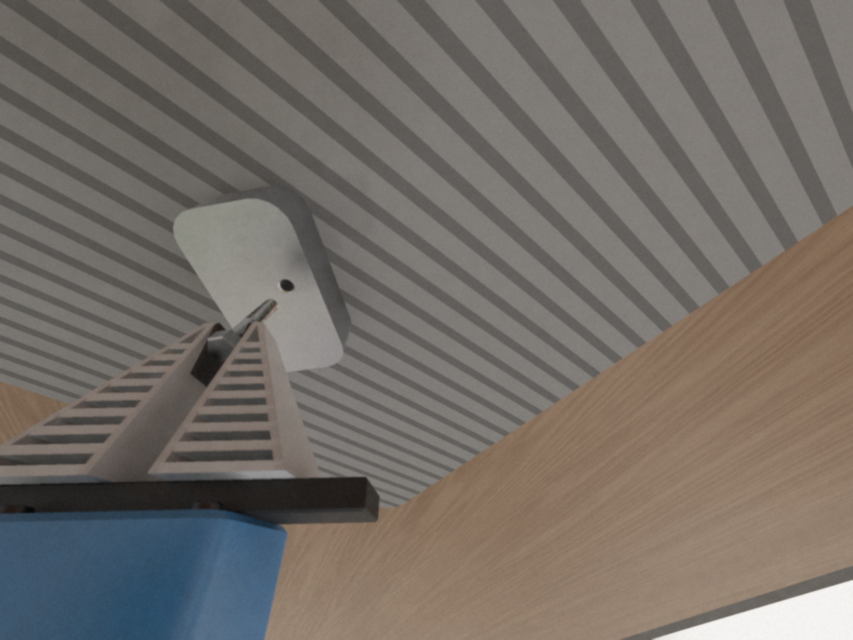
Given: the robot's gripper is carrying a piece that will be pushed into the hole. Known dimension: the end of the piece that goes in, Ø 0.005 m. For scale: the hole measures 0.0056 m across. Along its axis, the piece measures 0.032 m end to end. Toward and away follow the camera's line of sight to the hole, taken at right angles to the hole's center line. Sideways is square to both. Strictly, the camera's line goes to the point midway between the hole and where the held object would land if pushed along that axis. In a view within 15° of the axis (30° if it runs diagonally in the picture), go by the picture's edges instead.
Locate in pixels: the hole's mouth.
(286, 286)

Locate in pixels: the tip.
(271, 304)

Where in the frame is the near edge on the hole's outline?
(289, 281)

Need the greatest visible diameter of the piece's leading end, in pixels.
14 px

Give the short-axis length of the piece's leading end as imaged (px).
11 px

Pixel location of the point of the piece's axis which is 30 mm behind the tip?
(225, 345)

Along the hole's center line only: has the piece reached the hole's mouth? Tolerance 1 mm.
No

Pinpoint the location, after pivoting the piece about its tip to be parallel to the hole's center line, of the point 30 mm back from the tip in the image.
(231, 358)

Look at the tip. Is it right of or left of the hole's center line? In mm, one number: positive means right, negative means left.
-0.3

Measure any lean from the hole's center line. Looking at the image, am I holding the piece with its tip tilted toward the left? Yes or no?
No

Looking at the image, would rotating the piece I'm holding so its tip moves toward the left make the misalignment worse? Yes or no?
No

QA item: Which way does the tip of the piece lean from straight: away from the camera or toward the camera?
The tip leans 7° away from the camera.

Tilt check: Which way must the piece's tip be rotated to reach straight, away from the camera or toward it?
The tip must be rotated 7° toward the camera.

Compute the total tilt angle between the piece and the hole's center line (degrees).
9 deg
